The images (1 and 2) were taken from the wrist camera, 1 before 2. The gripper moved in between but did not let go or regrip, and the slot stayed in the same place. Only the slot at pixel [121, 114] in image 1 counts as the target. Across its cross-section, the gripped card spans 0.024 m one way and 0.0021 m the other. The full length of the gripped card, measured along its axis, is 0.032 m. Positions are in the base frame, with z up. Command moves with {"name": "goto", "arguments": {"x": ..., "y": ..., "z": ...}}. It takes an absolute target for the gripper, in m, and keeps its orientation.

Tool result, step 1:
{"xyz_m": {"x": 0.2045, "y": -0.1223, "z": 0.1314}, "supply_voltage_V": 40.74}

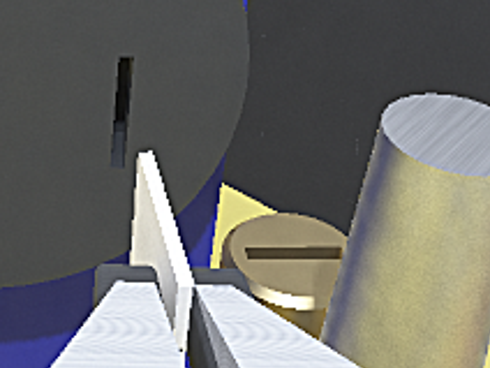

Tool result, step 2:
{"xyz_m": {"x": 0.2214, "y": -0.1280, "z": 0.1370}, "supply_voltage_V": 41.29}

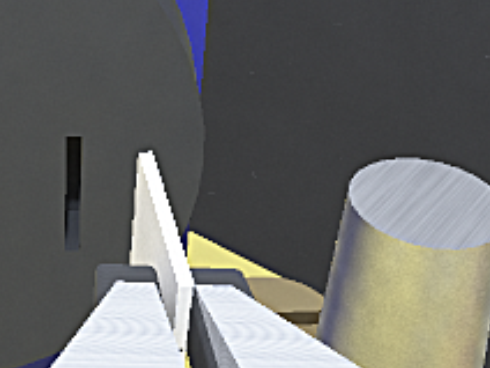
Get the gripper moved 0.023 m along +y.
{"name": "goto", "arguments": {"x": 0.2214, "y": -0.1050, "z": 0.1370}}
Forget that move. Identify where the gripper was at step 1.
{"x": 0.2045, "y": -0.1223, "z": 0.1314}
